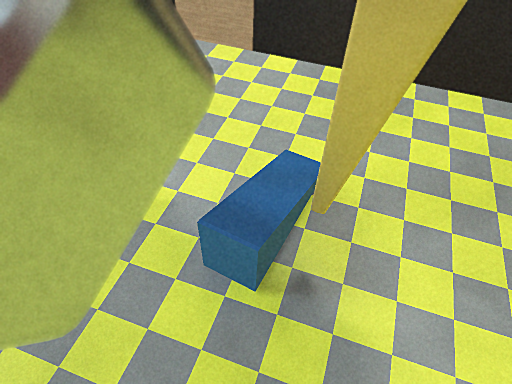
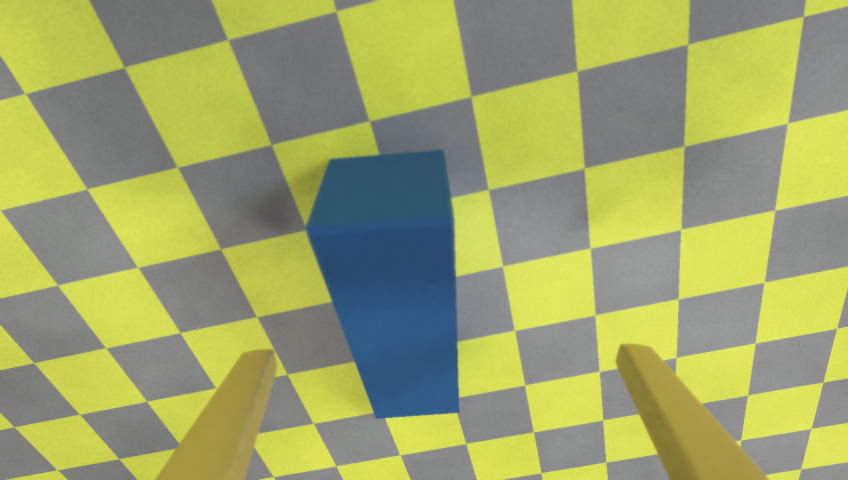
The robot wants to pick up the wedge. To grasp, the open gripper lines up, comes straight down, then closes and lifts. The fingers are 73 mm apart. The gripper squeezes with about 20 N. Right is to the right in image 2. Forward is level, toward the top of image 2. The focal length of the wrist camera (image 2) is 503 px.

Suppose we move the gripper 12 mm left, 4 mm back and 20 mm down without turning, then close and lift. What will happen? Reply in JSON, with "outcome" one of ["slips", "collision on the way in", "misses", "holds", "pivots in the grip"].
{"outcome": "holds"}

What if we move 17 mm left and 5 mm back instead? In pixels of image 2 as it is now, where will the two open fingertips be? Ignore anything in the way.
(200, 378) and (535, 373)

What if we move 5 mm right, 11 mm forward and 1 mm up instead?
(293, 324) and (656, 319)
